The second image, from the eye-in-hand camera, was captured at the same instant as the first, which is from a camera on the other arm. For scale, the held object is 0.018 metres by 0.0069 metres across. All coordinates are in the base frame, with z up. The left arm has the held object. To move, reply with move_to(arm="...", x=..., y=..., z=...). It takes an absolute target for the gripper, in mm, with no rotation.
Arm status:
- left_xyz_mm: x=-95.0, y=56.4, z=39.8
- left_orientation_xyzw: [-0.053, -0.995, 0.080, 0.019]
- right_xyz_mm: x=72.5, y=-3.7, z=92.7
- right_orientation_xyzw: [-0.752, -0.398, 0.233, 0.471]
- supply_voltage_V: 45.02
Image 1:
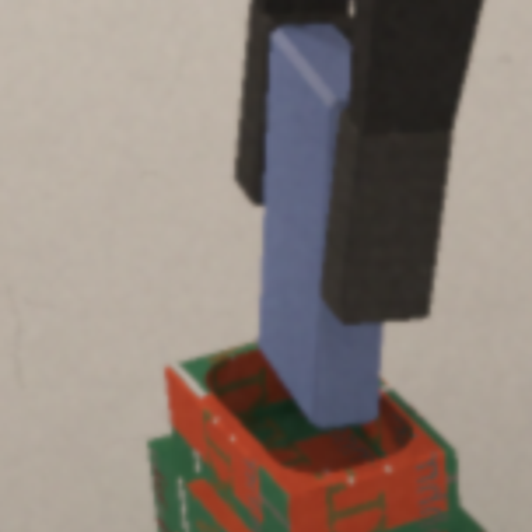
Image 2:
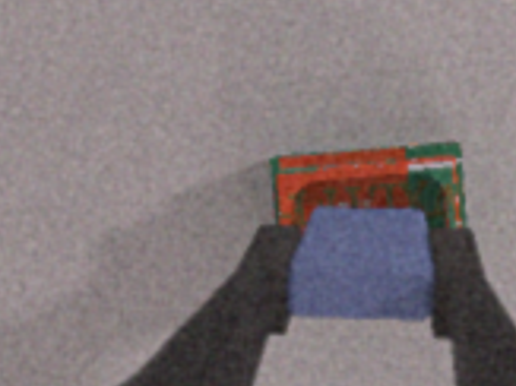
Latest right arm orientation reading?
[-0.752, -0.398, 0.233, 0.471]
